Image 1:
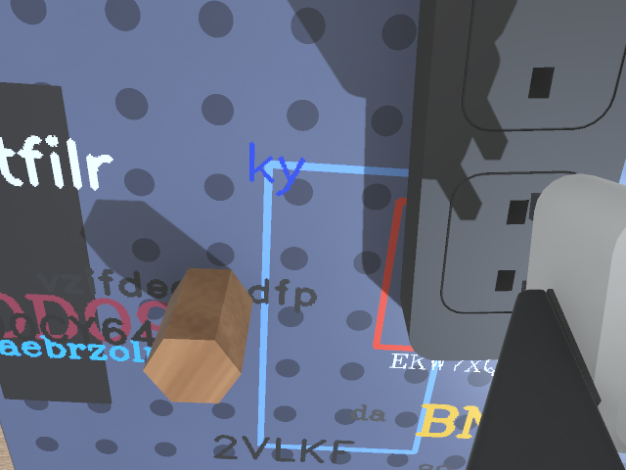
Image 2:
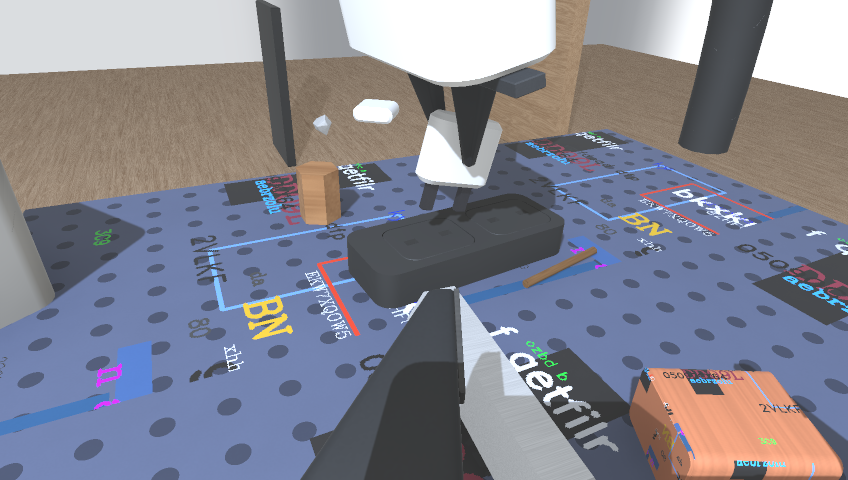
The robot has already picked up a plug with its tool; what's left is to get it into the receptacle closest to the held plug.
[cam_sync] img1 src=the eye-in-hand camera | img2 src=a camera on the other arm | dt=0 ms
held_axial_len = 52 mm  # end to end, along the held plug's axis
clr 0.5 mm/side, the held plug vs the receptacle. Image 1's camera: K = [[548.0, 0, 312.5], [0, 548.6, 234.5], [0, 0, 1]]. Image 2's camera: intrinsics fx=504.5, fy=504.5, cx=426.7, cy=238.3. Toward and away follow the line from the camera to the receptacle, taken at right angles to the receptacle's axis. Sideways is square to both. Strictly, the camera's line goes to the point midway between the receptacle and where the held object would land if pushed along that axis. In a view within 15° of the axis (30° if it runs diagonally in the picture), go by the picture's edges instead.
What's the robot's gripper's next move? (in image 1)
Swing the plug's back end 9 degrees left and 12 degrees to the far side, pivoting on its tip. Move the plug 4 mm left and 7 mm to the far side. Then slide it straight in.
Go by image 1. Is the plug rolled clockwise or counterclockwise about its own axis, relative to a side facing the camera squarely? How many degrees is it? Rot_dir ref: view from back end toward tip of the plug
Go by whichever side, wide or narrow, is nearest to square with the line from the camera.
35 degrees counterclockwise
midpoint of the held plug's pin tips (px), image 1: [532, 249]
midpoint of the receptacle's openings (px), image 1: [511, 247]
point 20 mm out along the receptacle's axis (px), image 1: [536, 290]
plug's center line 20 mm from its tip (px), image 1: [569, 276]
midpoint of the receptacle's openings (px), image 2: [428, 237]
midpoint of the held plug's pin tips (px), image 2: [442, 210]
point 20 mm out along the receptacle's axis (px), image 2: [429, 204]
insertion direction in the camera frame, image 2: [-0.03, 0.87, 0.49]
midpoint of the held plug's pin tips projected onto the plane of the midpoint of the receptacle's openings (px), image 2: [440, 233]
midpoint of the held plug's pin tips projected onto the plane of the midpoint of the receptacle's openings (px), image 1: [513, 220]
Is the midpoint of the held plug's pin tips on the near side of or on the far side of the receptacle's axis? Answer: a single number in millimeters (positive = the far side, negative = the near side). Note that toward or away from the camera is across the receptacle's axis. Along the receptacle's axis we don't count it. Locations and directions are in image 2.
5
